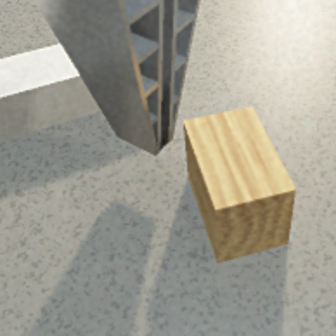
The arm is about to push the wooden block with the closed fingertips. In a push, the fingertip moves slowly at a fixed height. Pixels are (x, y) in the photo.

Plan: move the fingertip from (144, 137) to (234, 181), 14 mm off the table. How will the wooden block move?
It slides, and turns clockwise by about 20° (seen from above).
